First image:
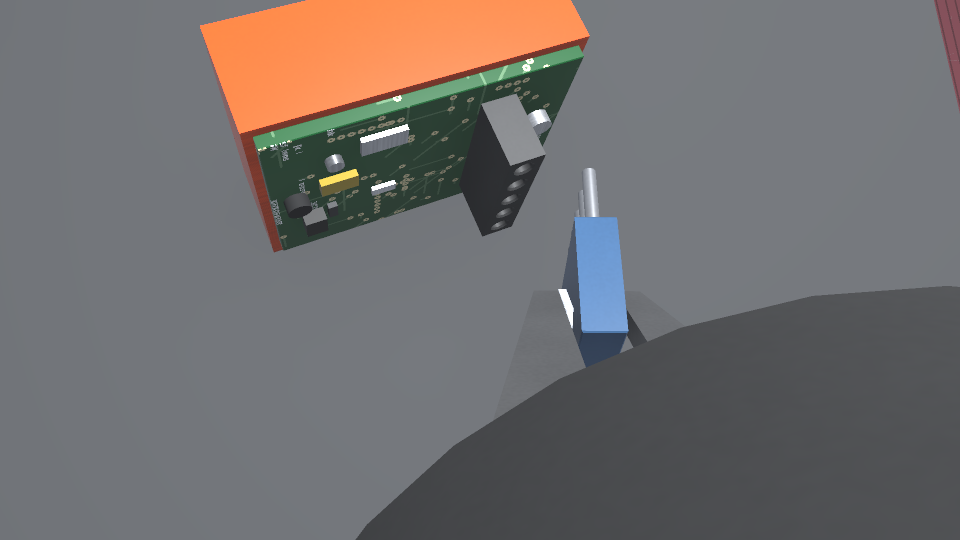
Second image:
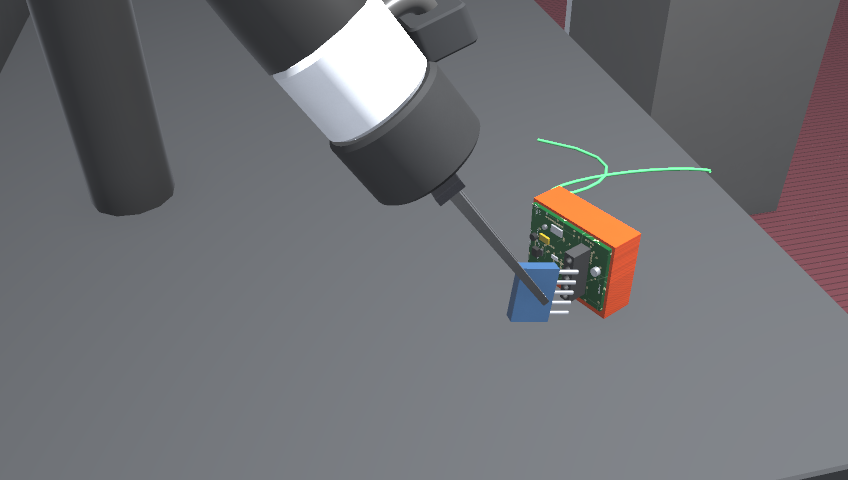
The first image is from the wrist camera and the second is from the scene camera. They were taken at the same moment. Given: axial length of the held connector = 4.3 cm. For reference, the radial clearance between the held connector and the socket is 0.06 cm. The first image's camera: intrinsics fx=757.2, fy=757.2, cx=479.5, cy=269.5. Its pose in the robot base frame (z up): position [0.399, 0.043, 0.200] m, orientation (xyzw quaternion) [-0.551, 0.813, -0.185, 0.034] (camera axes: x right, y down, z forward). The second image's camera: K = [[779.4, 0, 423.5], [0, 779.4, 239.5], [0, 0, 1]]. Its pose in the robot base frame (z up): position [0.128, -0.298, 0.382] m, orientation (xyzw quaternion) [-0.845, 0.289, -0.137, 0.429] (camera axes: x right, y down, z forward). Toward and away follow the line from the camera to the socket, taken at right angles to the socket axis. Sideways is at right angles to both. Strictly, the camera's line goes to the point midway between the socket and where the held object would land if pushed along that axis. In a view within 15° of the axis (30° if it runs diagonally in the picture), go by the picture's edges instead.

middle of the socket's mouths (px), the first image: x=511, y=199
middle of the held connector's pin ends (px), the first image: x=580, y=213
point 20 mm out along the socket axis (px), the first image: x=544, y=271
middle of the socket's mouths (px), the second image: x=566, y=278
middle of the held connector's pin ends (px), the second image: x=572, y=292
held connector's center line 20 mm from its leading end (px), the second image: x=545, y=292
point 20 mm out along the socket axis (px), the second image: x=546, y=289
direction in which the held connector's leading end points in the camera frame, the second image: [0.96, 0.02, 0.26]
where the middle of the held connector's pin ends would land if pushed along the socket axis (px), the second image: x=582, y=286
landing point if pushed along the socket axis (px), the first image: x=564, y=179

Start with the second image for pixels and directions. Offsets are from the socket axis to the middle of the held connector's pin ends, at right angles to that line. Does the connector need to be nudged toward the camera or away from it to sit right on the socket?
Away from it

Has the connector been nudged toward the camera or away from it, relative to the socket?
Toward it

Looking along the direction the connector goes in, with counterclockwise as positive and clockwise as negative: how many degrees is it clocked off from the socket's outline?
7°

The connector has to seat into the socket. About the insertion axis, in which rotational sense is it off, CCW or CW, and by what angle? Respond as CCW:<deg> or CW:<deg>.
CCW:7

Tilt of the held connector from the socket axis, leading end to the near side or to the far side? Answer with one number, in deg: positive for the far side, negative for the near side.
-7

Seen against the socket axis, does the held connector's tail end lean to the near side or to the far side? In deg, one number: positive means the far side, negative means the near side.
7

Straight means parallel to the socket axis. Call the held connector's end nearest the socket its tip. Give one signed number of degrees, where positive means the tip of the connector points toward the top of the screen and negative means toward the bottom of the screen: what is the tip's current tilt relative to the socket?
-27

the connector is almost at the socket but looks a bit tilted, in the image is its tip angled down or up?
its tip is angled down.
